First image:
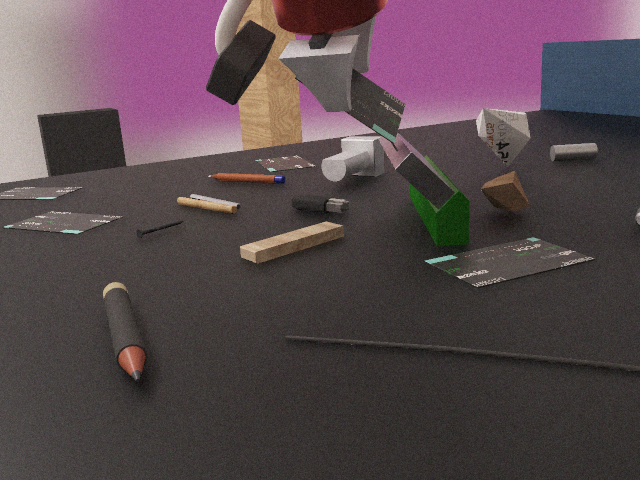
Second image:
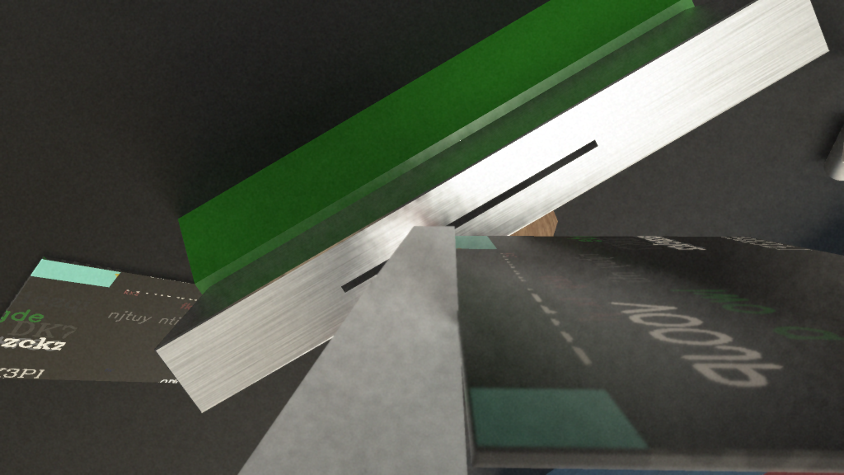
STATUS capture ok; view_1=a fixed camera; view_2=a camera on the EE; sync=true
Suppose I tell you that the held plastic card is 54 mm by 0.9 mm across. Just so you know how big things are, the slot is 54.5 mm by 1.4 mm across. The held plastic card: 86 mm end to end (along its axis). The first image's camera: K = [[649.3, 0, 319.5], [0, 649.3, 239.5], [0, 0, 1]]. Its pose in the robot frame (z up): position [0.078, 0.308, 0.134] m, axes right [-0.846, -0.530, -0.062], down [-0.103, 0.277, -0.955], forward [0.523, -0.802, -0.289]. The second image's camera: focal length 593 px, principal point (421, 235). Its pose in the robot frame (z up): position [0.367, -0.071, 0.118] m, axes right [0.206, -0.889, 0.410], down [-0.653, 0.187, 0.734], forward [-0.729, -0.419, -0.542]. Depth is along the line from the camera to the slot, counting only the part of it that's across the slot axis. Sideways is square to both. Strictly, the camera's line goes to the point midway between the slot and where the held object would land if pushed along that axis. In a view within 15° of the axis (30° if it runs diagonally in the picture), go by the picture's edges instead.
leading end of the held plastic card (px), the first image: (399, 123)
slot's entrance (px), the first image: (393, 145)
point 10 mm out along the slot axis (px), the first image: (384, 136)
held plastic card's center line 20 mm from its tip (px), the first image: (378, 109)
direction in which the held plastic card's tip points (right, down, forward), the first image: [0.84, 0.51, 0.20]
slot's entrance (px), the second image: (469, 216)
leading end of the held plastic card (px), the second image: (596, 238)
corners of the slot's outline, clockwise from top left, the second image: (345, 284), (590, 141), (594, 148), (349, 290)
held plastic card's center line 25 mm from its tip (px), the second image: (642, 256)
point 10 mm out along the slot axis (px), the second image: (479, 226)
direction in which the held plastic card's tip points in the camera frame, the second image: [0.03, -0.10, 0.99]
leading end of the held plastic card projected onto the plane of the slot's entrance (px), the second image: (586, 233)
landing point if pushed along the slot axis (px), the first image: (404, 127)

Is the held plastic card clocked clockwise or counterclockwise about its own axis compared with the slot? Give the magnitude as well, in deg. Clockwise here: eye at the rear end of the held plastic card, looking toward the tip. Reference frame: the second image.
30° clockwise

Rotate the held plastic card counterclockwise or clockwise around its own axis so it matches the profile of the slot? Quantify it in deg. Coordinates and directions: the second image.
30° counterclockwise

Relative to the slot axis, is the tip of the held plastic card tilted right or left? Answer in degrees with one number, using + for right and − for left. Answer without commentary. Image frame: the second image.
7

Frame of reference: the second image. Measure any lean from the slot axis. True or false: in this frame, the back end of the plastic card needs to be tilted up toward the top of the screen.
False

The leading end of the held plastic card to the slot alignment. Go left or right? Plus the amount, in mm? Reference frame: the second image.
22.8 mm left

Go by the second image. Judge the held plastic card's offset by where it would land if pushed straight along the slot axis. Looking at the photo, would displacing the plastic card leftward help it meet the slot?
Yes

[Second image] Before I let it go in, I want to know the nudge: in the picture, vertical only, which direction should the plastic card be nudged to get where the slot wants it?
Up
